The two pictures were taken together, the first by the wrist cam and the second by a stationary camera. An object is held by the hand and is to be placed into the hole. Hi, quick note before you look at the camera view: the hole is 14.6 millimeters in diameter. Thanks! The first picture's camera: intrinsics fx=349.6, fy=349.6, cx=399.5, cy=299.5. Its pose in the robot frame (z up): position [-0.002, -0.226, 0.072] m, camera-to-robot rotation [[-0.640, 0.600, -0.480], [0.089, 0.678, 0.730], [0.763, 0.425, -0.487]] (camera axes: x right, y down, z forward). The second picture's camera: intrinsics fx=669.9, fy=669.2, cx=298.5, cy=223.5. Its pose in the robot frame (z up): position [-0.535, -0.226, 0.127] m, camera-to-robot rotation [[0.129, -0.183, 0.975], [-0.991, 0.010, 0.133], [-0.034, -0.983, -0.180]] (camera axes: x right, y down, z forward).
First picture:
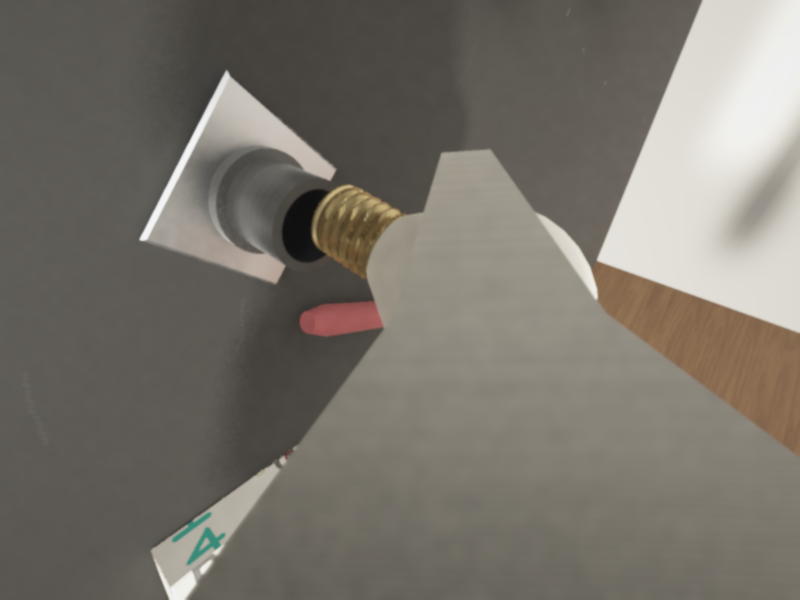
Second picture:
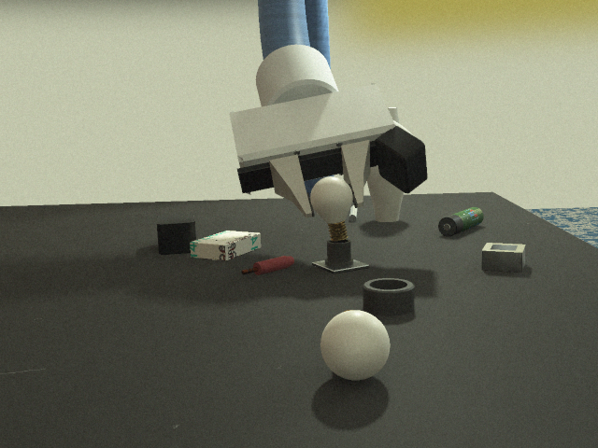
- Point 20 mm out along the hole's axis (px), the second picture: (338, 215)
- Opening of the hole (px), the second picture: (338, 241)
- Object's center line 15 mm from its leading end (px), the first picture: (397, 254)
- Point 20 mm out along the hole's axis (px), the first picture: (393, 266)
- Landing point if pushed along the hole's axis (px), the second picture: (339, 242)
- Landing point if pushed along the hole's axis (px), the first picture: (328, 214)

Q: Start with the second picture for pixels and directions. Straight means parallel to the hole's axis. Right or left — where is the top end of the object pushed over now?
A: It is pushed over to the left.

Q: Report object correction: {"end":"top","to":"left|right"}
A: {"end":"top","to":"right"}
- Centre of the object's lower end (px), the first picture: (337, 218)
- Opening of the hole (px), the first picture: (314, 227)
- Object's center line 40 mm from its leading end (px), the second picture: (329, 187)
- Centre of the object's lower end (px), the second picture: (339, 239)
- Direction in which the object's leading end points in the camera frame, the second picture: [0.19, 0.97, 0.17]

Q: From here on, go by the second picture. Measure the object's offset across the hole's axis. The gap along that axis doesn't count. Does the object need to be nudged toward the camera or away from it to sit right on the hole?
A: Away from it
